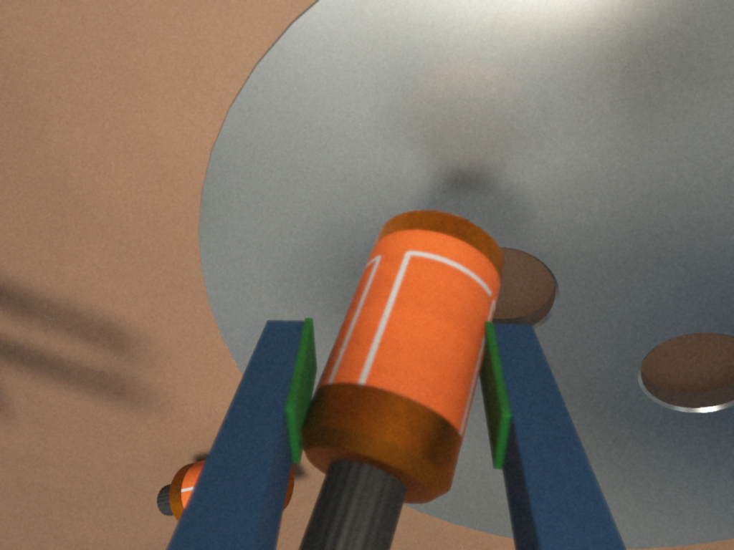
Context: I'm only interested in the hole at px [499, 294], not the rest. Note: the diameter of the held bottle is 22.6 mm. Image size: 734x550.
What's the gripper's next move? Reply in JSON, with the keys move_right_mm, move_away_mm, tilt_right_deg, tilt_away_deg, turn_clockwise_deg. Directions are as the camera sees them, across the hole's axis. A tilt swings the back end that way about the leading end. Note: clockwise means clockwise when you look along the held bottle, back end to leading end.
{"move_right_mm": 12.4, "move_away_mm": 26.6, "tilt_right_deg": 6, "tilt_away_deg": -18, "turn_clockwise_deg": 0}
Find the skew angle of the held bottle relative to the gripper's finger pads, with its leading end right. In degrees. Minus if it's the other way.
16
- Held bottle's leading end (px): (442, 246)
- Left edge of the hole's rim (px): (446, 286)
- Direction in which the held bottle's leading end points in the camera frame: [0.31, -0.79, 0.53]
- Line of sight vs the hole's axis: 38°
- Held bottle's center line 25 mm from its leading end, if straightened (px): (421, 342)
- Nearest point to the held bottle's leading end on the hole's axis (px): (494, 363)
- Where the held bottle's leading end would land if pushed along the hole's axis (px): (456, 185)
